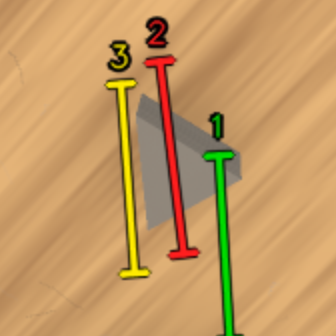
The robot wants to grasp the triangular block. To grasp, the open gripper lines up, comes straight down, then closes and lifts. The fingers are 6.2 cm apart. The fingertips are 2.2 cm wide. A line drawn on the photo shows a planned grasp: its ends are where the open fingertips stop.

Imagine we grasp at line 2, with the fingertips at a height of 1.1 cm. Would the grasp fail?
No.
